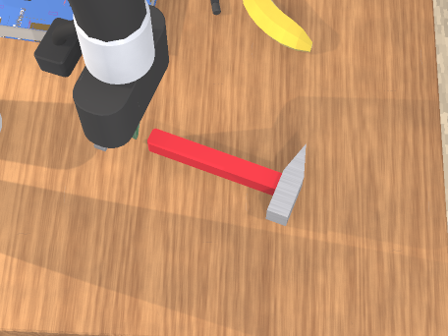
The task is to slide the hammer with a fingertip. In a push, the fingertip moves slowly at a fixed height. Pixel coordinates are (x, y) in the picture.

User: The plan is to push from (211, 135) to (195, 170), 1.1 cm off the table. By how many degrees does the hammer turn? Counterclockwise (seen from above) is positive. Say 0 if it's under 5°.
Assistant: 18
